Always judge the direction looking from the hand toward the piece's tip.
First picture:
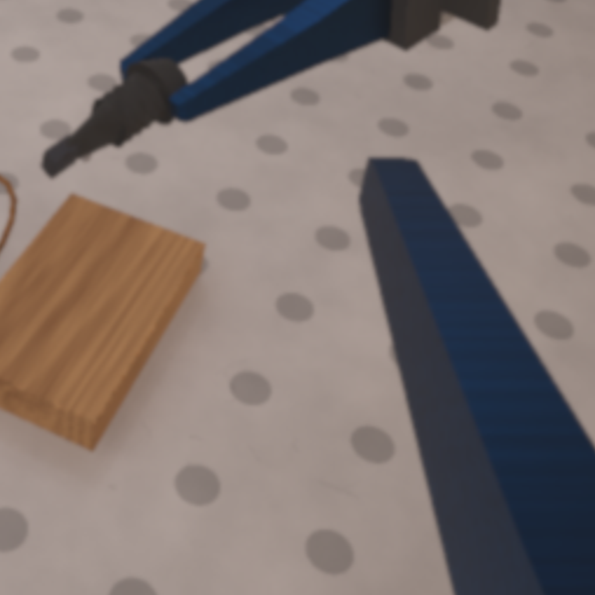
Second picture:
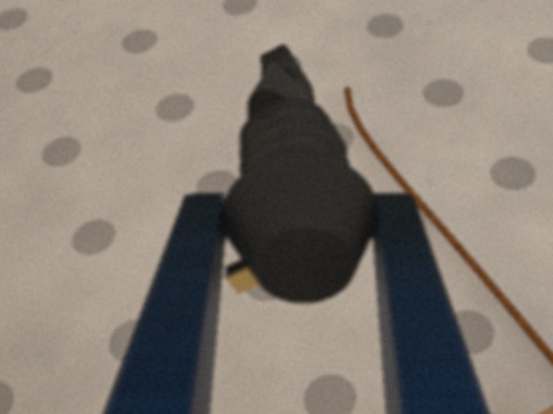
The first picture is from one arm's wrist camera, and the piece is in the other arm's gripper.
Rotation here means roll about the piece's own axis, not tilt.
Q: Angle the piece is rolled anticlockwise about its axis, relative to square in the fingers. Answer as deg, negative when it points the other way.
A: +28
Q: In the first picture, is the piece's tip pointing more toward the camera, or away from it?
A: toward
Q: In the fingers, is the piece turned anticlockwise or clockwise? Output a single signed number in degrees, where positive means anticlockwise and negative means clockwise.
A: +28
